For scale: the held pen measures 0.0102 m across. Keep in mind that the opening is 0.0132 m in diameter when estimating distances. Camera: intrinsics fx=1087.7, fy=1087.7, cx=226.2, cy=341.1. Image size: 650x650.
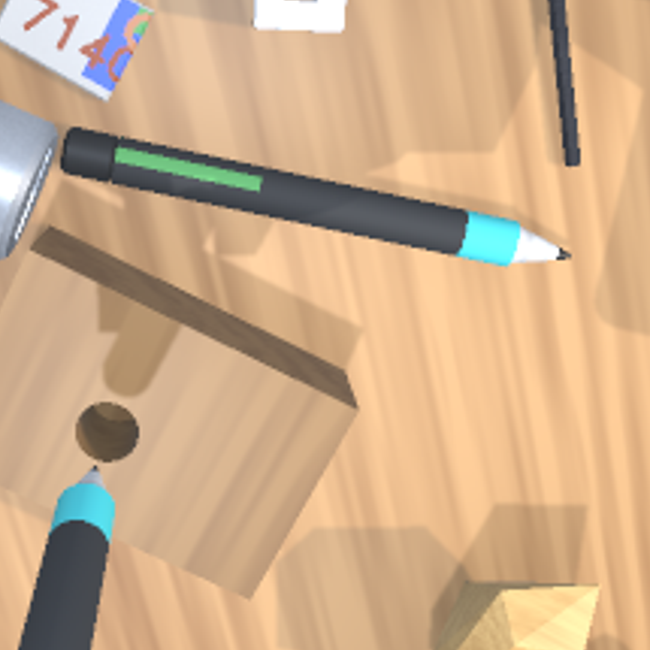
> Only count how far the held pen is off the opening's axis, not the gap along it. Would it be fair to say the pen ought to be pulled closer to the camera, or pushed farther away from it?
pushed
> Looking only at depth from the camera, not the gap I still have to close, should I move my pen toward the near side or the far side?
Toward the far side.
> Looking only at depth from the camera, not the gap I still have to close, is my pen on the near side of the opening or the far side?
It's on the near side.
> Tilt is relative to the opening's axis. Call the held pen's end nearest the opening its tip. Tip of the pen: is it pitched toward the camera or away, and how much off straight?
Toward, 8°
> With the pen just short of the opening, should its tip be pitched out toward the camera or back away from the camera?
Back away from the camera
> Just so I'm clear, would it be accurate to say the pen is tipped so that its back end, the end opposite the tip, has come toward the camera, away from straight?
No
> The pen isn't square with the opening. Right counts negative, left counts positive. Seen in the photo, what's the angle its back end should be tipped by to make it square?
2°
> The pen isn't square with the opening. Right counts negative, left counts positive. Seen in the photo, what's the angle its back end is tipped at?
-2°
